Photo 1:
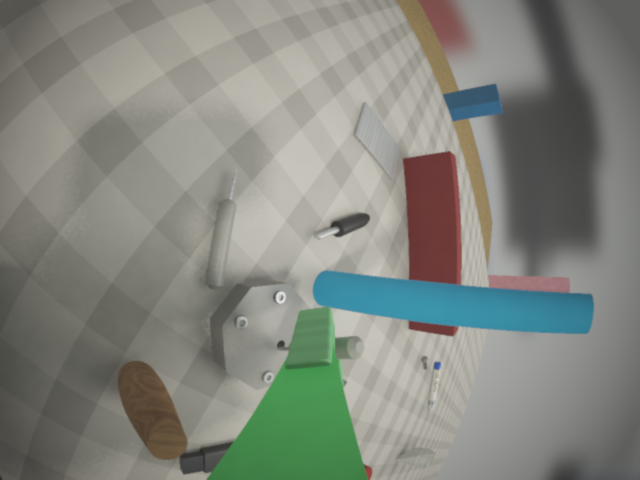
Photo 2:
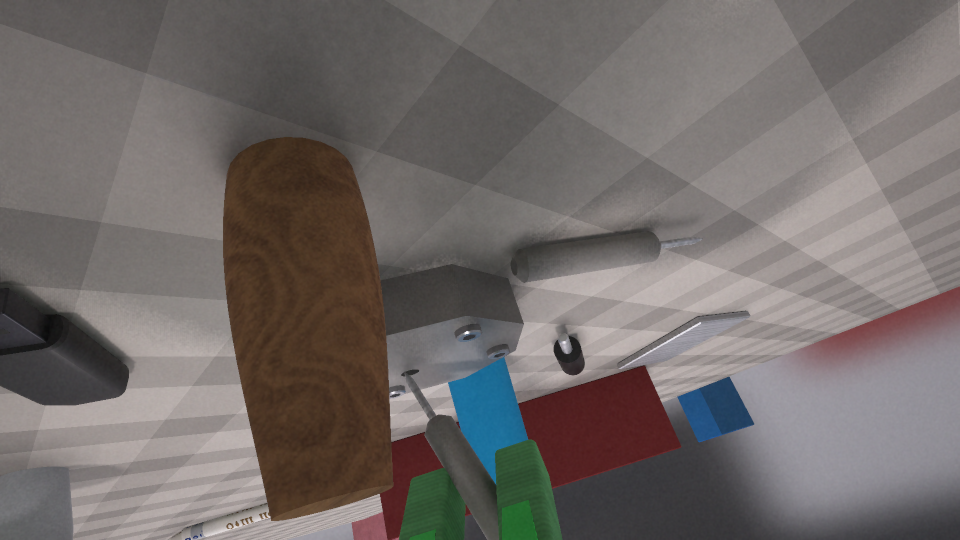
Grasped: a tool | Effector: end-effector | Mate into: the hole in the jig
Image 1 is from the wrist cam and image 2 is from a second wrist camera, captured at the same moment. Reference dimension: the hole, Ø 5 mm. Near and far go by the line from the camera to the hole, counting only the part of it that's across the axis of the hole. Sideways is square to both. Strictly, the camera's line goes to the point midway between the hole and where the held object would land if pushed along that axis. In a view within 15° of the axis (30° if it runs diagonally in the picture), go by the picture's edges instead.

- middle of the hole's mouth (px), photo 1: [280, 344]
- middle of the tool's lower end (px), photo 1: [276, 348]
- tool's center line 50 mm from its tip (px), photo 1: [349, 347]
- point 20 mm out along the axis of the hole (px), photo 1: [309, 357]
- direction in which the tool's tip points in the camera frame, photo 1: [-0.62, 0.32, 0.72]
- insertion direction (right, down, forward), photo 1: [-0.72, 0.00, 0.69]
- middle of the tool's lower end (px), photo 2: [404, 372]
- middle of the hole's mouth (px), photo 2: [410, 372]
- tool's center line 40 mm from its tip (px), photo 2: [491, 511]
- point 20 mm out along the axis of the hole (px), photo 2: [426, 448]
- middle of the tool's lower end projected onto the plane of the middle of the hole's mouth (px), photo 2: [404, 371]
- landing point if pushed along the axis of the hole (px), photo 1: [276, 348]
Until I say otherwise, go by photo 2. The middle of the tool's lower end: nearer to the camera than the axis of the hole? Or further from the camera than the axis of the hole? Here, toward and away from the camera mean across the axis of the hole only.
nearer
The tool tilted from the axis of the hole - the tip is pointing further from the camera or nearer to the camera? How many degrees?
further, 7°
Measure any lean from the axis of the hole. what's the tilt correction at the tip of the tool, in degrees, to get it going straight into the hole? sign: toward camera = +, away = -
+7°
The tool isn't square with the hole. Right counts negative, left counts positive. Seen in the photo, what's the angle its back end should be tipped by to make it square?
18°
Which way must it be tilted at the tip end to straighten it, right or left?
right
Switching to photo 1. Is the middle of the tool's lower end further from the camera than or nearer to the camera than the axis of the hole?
nearer
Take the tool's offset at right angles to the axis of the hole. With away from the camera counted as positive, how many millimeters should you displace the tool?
1.6 mm
